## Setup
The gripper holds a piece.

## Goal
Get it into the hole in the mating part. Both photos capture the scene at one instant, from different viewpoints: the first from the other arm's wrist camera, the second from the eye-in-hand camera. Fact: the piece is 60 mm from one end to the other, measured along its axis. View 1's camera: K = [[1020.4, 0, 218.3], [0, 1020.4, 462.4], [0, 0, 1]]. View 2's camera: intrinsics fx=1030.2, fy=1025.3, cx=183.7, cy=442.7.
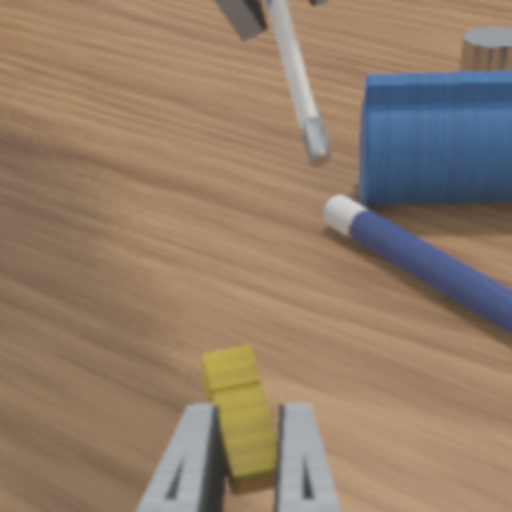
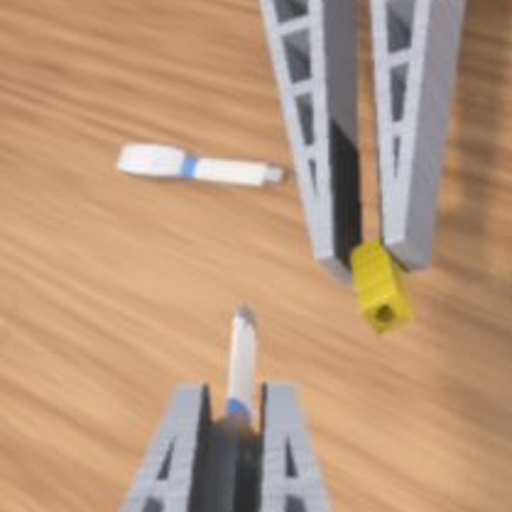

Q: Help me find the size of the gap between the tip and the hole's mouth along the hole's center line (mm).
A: 17.8 mm
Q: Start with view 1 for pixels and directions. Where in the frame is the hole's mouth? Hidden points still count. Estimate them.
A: (225, 359)
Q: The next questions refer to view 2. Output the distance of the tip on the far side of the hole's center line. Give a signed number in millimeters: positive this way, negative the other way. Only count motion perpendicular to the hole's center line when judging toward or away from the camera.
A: -18.0
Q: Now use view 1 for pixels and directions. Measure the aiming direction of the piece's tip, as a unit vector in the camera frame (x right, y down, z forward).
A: [0.20, 0.94, -0.29]
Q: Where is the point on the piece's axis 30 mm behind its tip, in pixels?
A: (278, 8)
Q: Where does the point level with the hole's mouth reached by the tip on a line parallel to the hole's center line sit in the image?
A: (350, 254)
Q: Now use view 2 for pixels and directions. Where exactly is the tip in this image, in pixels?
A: (246, 312)
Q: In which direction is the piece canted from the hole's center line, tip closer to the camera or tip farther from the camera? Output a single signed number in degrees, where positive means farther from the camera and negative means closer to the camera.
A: 2
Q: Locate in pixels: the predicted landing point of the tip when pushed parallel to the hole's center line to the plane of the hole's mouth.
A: (244, 262)
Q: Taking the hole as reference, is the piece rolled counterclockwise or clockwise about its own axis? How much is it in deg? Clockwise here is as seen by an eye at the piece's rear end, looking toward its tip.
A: Unclear from this view: probably between 17 degrees clockwise and 18 degrees counterclockwise. I'd look again from closer, or from another side.
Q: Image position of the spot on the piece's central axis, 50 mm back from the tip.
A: (233, 489)
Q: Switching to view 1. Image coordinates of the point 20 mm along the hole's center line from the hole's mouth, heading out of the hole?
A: (199, 264)
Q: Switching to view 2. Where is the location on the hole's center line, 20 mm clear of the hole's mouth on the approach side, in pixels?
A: (398, 373)
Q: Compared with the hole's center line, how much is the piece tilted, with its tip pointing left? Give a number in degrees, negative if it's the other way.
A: -3
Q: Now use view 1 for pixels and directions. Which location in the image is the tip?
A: (319, 160)
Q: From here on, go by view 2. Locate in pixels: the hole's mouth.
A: (386, 314)
